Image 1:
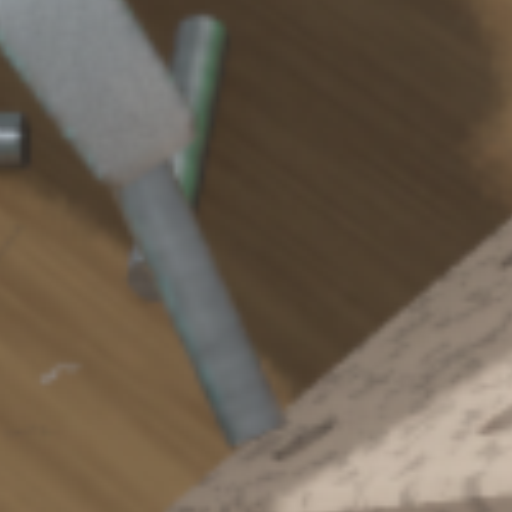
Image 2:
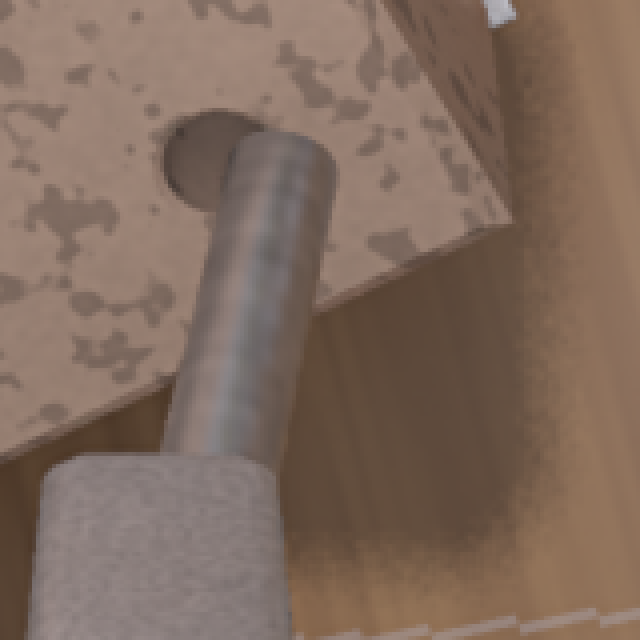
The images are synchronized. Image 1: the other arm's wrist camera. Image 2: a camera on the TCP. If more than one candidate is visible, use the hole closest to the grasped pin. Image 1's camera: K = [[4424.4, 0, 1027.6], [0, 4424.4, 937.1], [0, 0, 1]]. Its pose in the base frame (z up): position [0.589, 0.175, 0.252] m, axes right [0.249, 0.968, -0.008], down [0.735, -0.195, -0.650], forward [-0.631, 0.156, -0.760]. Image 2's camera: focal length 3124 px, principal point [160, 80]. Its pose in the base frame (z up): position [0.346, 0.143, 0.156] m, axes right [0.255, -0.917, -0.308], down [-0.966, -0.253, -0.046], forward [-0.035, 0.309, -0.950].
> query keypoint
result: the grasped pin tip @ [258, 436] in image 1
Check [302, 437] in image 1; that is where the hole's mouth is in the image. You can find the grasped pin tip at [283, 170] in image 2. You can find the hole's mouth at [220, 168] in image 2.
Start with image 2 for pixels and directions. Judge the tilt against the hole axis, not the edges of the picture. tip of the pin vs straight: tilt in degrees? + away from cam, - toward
-17°

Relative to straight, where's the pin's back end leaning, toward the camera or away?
It's leaning away from the camera.

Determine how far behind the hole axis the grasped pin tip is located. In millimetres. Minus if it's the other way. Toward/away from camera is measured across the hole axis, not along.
-1.2

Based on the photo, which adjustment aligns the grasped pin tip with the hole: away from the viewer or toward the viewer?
Away

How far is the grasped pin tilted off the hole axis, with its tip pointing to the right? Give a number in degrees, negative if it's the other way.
8

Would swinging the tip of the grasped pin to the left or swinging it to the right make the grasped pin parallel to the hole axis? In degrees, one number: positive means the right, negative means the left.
-8
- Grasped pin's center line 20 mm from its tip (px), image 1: [145, 186]
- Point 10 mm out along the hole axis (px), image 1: [232, 325]
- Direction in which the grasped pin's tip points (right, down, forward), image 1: [0.39, 0.91, 0.13]
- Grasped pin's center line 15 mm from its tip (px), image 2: [225, 437]
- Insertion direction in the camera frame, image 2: [0.04, -0.45, 0.89]
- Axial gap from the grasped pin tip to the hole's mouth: 2.2 mm
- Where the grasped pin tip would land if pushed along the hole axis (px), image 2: [283, 146]
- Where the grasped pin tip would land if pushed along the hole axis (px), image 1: [273, 460]
